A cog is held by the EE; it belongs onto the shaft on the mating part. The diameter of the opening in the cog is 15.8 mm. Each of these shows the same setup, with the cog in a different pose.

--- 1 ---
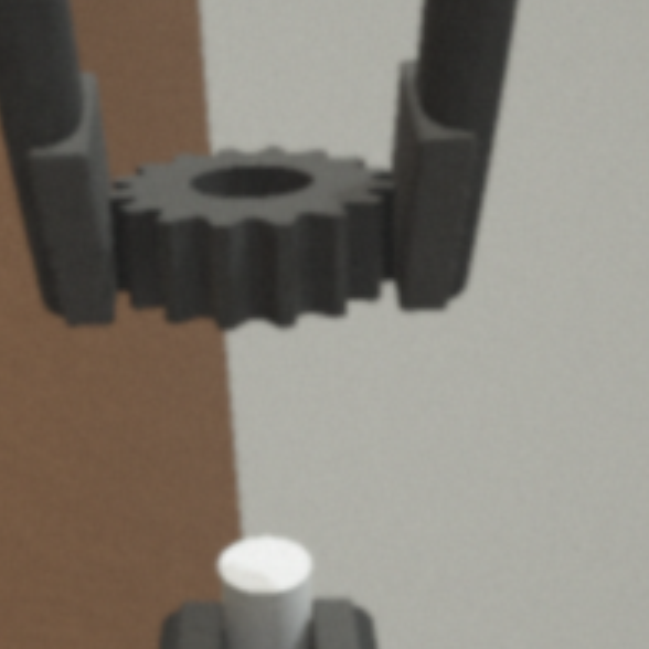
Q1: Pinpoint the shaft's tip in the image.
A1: x=265, y=564
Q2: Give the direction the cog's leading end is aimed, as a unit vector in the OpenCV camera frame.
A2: [0.03, 0.92, 0.38]

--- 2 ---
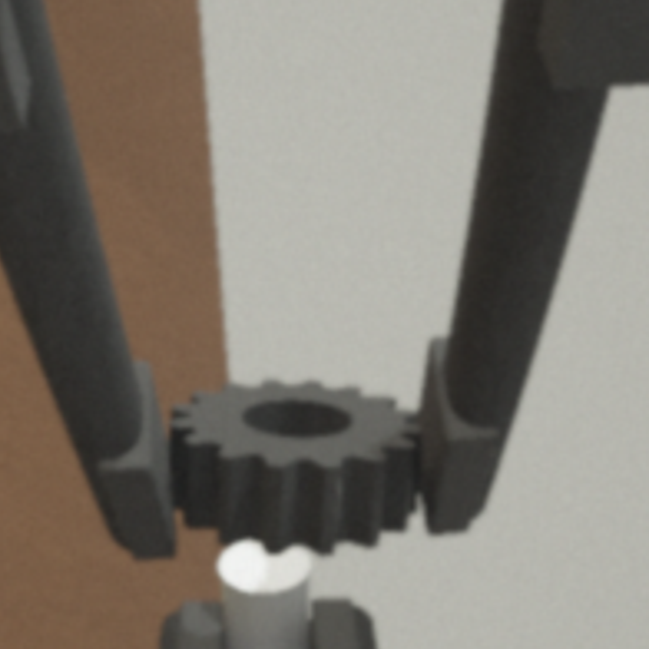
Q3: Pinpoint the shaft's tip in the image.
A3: x=265, y=564
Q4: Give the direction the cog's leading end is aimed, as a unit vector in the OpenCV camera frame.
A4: [-0.03, 0.97, 0.24]

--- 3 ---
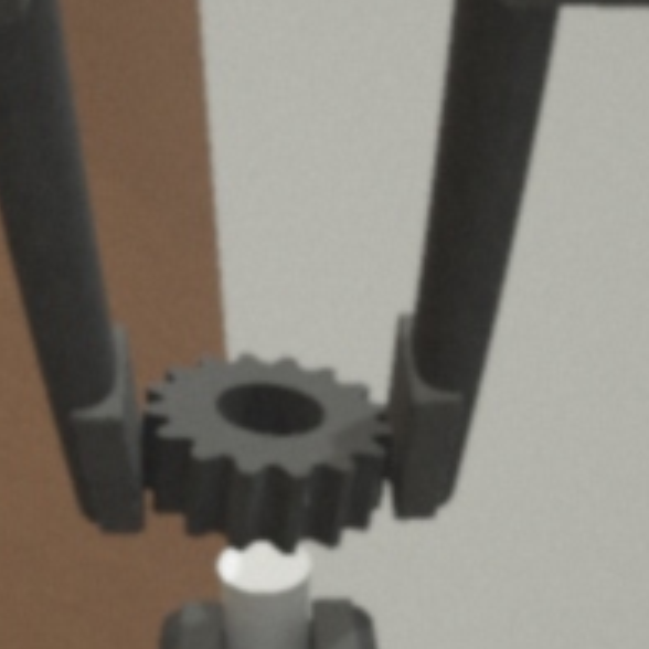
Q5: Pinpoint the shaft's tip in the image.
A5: x=265, y=564
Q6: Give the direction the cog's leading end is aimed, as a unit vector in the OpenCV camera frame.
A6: [-0.11, 0.92, 0.38]

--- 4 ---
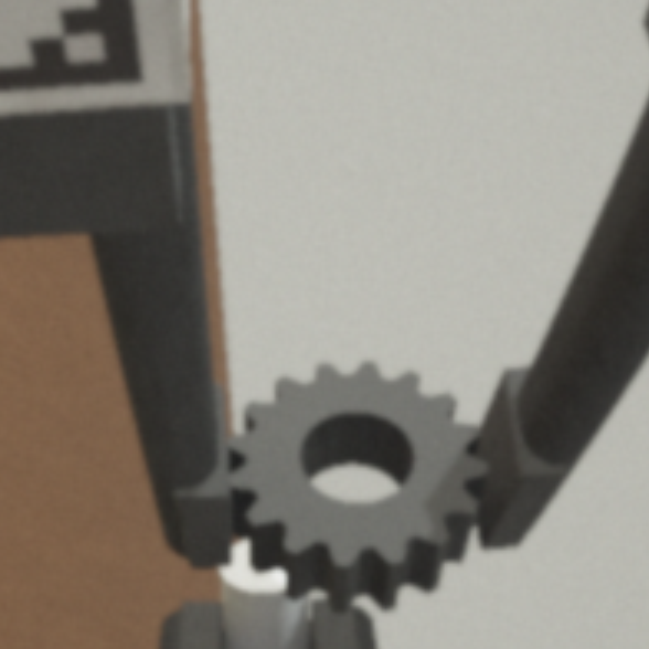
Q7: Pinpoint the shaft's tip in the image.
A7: x=265, y=564
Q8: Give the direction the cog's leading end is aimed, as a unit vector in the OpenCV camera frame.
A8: [0.02, 0.72, 0.69]

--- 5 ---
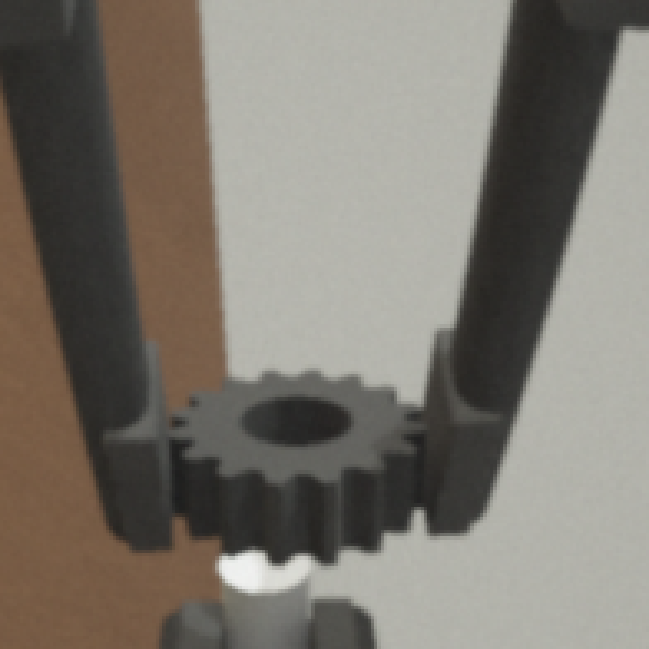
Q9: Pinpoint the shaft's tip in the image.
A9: x=265, y=564
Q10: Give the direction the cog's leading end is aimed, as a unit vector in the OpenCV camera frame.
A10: [0.02, 0.94, 0.34]

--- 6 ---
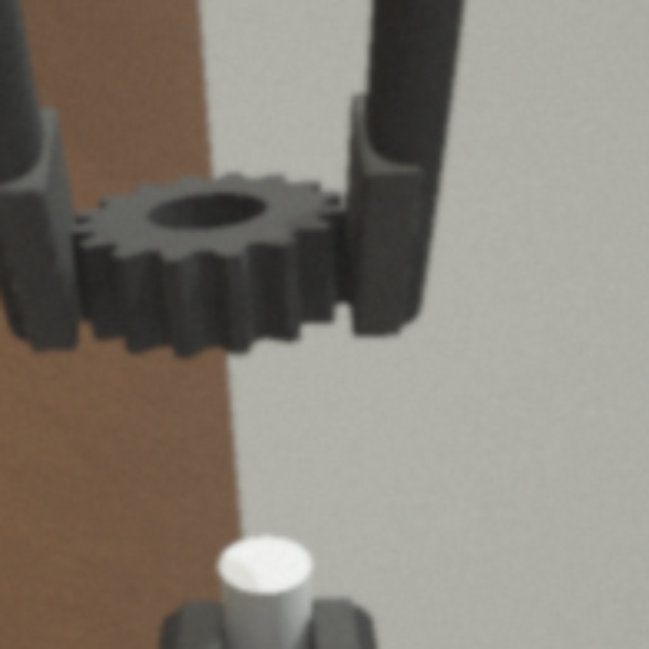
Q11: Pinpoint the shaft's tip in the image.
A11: x=265, y=564
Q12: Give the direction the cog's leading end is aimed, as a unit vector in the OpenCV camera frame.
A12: [0.07, 0.92, 0.39]

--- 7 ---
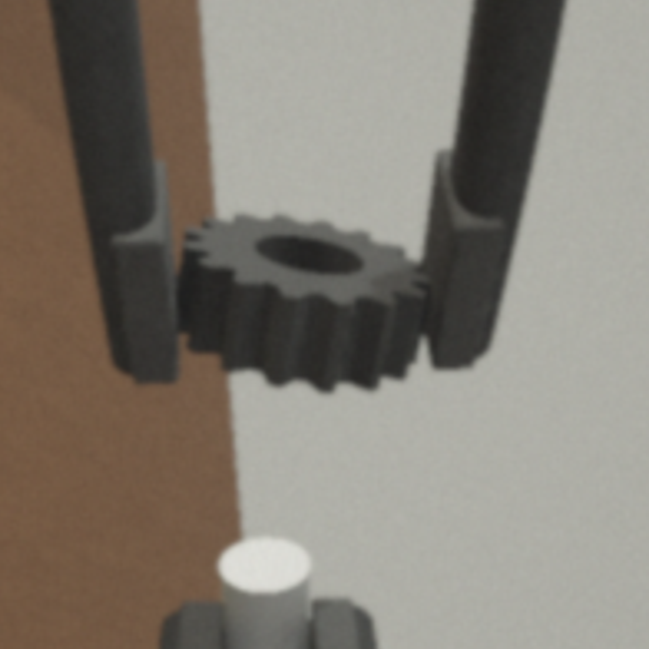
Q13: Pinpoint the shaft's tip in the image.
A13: x=265, y=564
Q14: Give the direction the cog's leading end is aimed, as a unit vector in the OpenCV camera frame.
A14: [-0.15, 0.92, 0.37]
